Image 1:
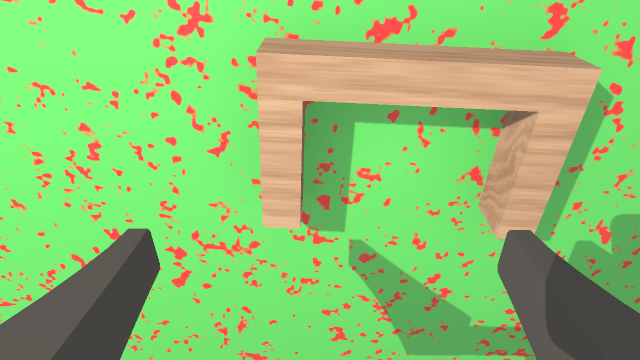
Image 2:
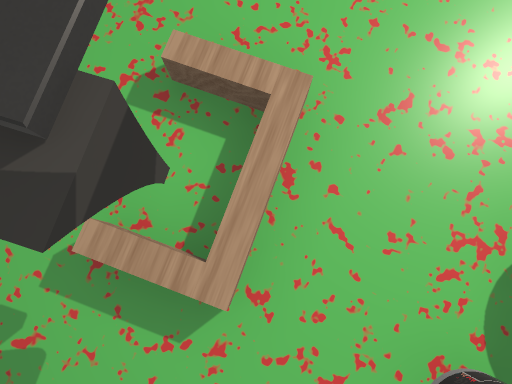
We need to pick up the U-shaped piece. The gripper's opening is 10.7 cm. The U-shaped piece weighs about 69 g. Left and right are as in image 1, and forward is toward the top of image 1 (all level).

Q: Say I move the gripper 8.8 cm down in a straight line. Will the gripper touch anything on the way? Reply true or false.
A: true
